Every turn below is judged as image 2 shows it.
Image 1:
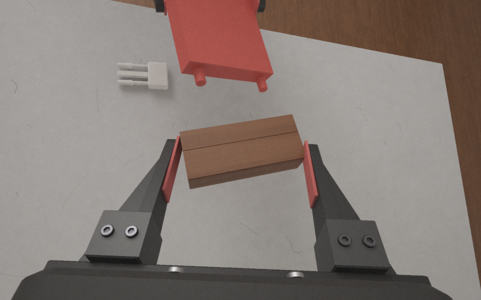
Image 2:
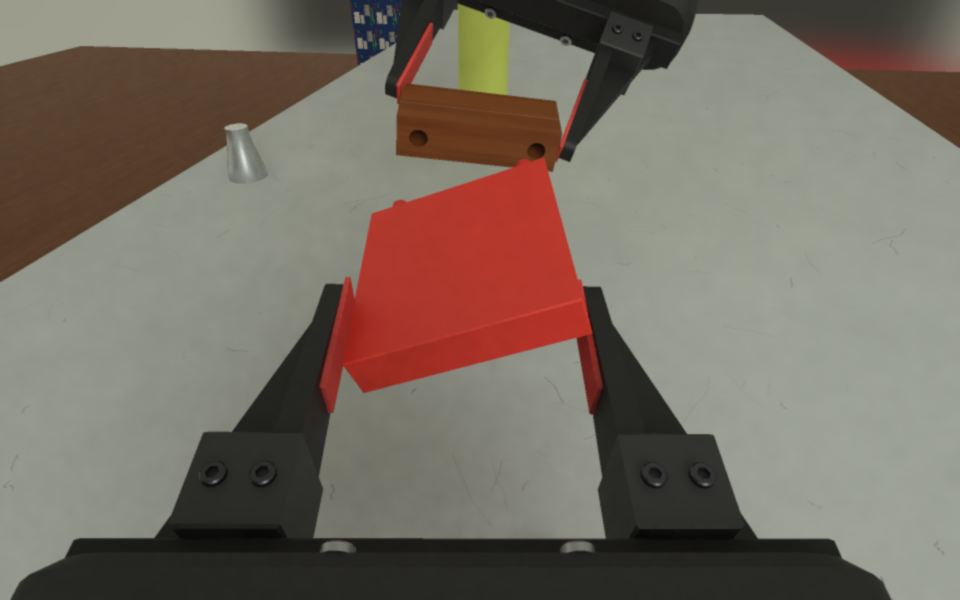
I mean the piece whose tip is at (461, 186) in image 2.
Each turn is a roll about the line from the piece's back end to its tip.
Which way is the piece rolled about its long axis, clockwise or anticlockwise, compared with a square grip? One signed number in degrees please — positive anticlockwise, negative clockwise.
19.8
